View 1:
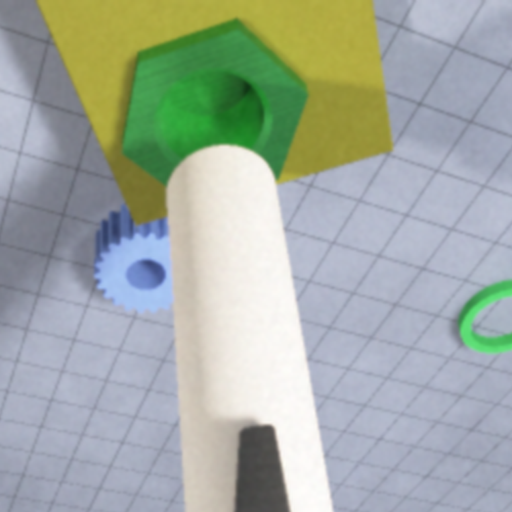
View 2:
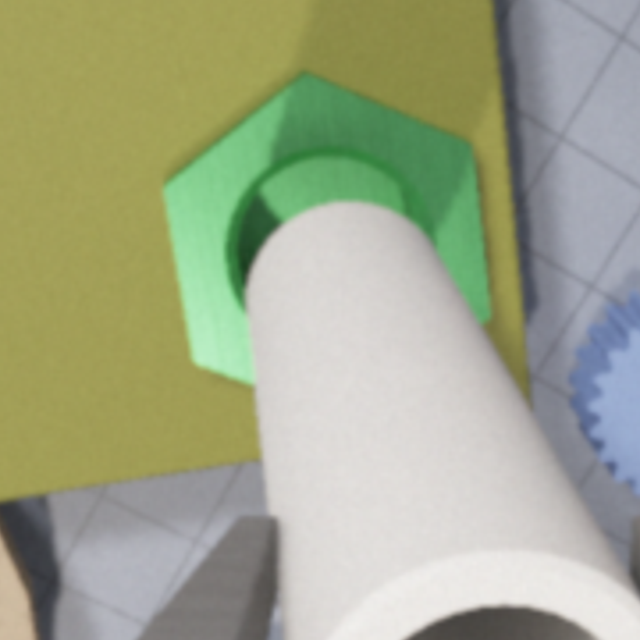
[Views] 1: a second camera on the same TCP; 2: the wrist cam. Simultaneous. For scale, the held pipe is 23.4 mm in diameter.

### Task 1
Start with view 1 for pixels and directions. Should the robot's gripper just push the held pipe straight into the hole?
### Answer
Yes. It's lined up and straight, so slide it straight in.
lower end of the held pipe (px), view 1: [221, 194]
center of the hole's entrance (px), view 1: [212, 125]
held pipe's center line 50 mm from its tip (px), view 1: [240, 364]
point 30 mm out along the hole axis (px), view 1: [222, 207]
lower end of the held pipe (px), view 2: [349, 305]
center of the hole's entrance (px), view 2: [331, 255]
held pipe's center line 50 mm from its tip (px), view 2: [397, 448]
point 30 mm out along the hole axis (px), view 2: [353, 315]
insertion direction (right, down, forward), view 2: [-0.15, -0.40, 0.91]
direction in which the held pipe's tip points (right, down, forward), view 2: [-0.14, -0.39, 0.91]
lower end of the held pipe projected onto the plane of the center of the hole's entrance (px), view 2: [331, 254]
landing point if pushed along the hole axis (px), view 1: [213, 124]
